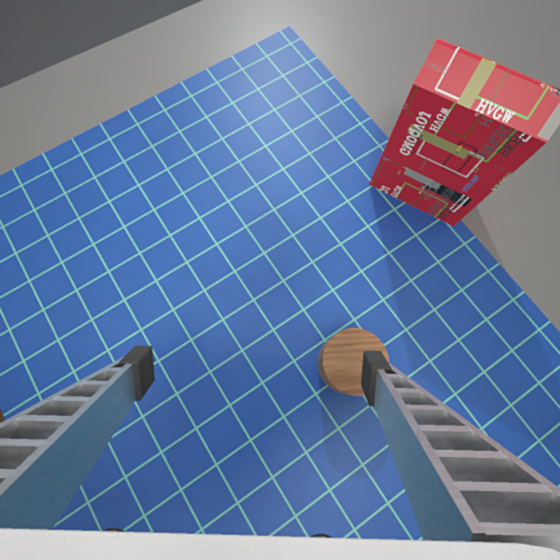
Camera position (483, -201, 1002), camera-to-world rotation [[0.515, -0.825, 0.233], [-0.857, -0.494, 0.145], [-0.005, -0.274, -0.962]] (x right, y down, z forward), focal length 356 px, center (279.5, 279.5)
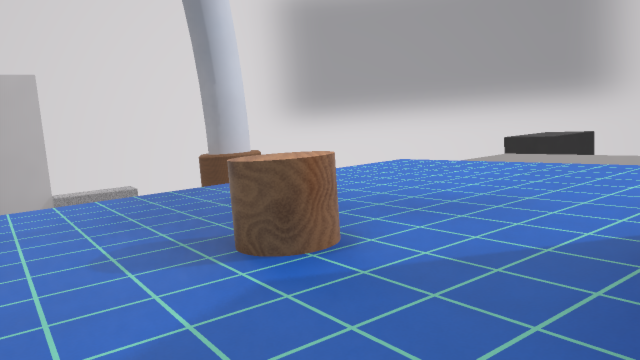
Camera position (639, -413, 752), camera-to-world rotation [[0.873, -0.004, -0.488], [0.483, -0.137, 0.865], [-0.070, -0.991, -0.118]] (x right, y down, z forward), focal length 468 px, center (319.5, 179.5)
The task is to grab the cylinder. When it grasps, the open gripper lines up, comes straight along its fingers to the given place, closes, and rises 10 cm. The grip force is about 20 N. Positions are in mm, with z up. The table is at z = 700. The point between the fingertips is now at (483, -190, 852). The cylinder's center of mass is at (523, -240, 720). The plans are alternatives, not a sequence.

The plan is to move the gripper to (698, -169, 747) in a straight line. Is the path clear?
No.

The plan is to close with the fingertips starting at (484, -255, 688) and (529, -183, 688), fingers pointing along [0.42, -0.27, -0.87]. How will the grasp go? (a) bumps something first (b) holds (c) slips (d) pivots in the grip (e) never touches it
a

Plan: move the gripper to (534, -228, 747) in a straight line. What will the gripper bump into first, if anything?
Nothing

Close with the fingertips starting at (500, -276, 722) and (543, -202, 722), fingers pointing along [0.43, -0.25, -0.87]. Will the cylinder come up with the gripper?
Yes.

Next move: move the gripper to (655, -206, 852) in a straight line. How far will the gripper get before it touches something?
All the way

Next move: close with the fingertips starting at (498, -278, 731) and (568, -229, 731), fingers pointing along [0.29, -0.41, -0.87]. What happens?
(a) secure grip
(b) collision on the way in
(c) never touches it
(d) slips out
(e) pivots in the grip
a

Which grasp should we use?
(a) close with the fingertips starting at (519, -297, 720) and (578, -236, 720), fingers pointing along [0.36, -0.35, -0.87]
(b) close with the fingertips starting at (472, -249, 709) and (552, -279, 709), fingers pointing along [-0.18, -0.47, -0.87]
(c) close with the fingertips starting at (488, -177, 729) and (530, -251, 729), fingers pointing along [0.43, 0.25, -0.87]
(b)

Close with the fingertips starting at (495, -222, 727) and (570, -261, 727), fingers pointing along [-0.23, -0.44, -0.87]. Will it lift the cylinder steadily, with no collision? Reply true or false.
true

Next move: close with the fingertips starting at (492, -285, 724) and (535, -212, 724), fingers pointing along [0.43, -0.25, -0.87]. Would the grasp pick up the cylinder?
Yes.

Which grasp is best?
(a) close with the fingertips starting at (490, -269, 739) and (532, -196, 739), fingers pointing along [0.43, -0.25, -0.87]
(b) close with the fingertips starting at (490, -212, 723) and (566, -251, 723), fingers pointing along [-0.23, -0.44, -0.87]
(b)
